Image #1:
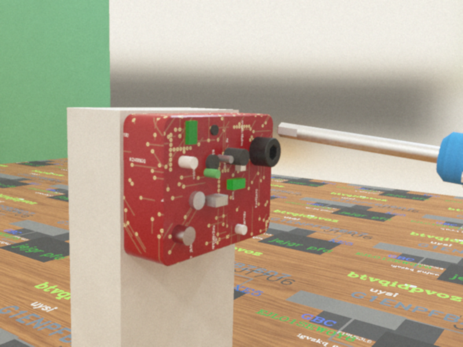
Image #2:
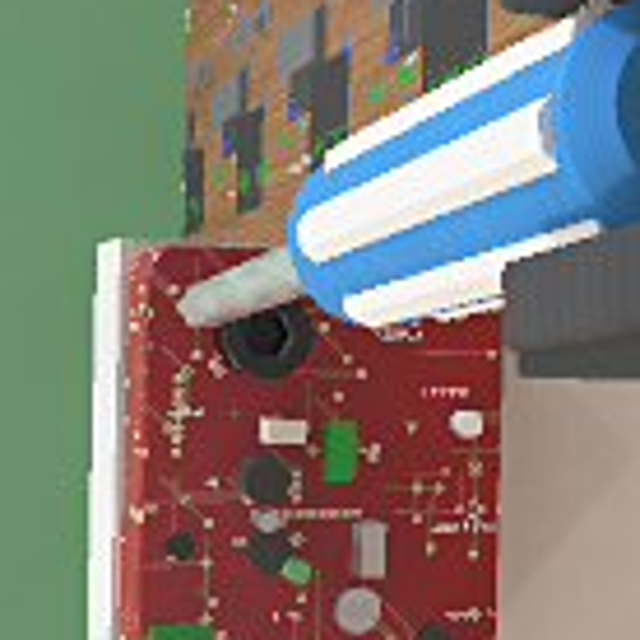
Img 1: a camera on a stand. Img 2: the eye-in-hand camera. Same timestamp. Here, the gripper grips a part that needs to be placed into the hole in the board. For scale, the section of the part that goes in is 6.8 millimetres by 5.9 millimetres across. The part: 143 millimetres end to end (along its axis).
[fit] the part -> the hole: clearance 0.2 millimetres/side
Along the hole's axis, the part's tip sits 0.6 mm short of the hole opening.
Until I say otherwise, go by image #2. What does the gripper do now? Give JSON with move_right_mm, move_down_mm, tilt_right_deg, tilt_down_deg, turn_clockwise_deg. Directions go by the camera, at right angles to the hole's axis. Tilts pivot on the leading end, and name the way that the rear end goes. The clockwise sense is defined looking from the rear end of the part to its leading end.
{"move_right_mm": 10.4, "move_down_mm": 4.2, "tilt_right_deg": -6, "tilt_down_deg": 6, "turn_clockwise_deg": 0}
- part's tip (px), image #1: [279, 129]
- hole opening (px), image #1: [273, 152]
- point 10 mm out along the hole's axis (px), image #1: [292, 154]
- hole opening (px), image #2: [268, 335]
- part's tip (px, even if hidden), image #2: [199, 307]
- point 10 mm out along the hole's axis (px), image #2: [282, 336]
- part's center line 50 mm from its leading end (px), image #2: [305, 266]
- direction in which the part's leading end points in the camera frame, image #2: [-0.52, 0.08, 0.85]
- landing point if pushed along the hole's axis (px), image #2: [199, 307]
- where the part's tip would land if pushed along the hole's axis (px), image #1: [278, 129]
